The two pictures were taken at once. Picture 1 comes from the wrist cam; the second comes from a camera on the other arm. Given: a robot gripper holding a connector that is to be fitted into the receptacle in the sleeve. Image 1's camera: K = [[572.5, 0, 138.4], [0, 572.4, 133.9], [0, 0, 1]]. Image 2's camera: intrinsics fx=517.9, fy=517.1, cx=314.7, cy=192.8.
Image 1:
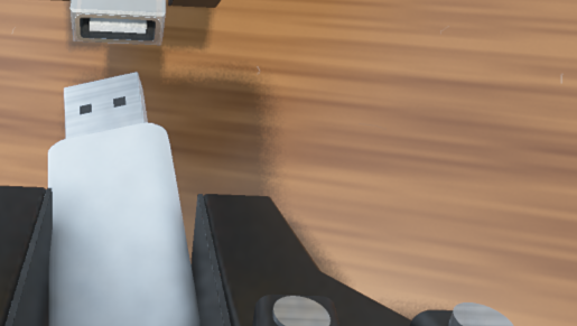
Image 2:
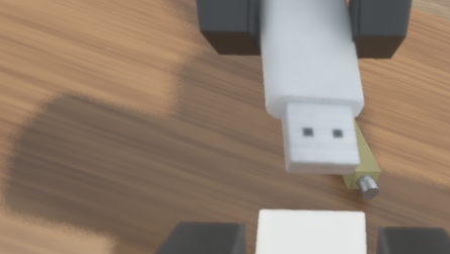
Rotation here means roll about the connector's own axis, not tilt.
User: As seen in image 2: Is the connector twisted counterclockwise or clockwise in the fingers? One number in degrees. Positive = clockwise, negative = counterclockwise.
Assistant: 14
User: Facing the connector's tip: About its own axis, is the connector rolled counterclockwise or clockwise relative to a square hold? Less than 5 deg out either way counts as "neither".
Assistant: clockwise
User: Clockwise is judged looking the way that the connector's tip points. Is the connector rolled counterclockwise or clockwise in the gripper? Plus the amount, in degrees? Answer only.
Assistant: counterclockwise, 14 deg
